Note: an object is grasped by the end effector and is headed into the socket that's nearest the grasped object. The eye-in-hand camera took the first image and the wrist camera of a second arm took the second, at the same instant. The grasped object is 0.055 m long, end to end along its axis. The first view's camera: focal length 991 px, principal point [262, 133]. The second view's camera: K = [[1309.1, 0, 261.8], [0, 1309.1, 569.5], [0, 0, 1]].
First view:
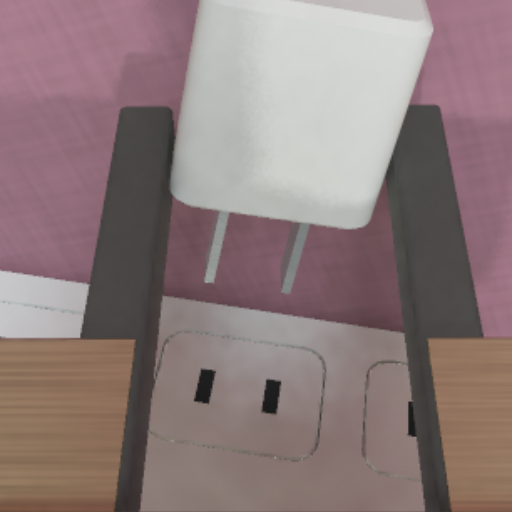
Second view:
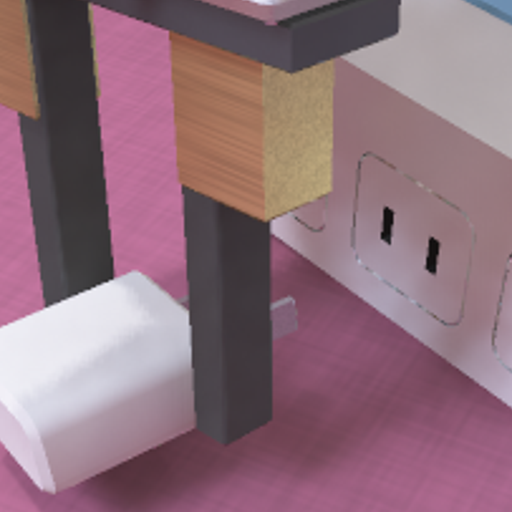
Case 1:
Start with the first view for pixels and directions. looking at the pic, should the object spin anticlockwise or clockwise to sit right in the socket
clockwise

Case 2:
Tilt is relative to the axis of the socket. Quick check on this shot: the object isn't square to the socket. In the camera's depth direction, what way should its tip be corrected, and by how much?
Away from the camera, 4.2°

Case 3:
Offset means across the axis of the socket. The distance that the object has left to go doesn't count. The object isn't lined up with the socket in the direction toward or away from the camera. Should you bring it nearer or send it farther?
Farther

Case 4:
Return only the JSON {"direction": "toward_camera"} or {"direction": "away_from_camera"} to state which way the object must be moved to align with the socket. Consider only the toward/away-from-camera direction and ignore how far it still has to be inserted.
{"direction": "away_from_camera"}

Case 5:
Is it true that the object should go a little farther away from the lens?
Yes

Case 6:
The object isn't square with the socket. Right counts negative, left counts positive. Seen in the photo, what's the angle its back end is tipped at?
-6.2°

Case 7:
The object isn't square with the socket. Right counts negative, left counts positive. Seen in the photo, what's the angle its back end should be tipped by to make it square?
6.2°
